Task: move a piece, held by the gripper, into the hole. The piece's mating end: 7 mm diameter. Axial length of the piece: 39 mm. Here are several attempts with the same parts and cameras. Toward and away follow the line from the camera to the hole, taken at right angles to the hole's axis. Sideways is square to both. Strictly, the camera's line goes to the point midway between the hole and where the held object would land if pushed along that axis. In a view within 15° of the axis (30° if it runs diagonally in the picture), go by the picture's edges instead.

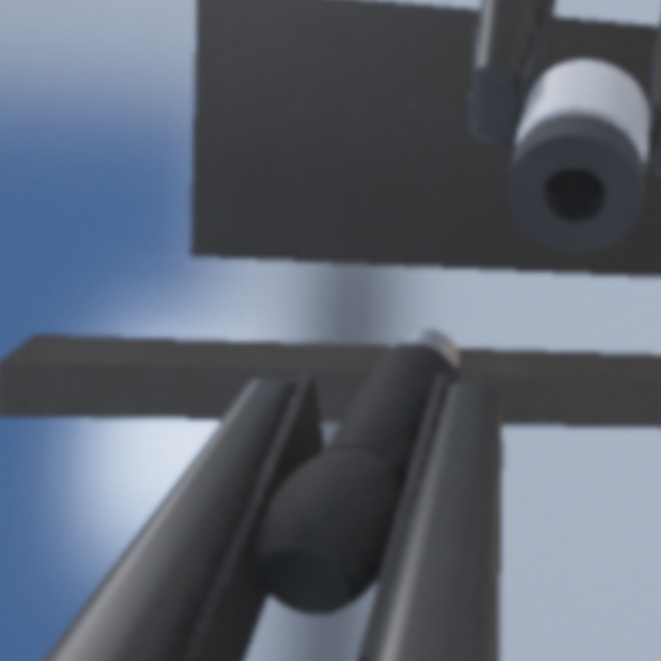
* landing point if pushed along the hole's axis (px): (448, 299)

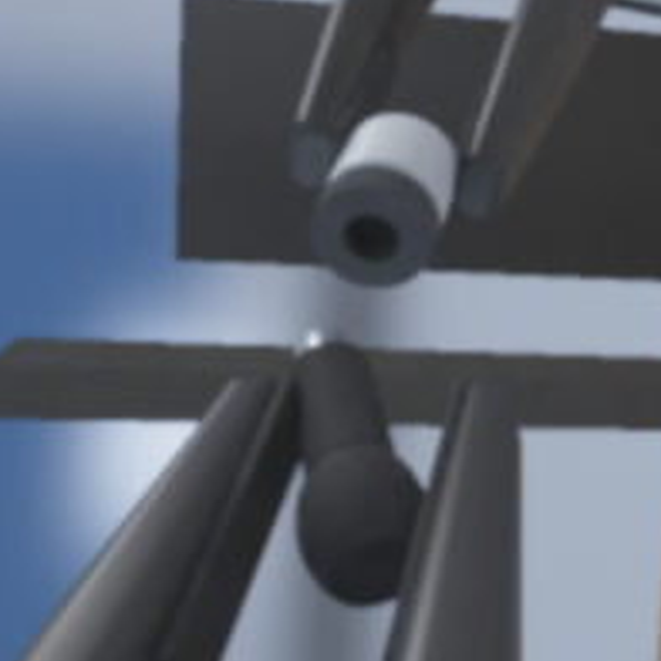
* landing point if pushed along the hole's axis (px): (370, 238)
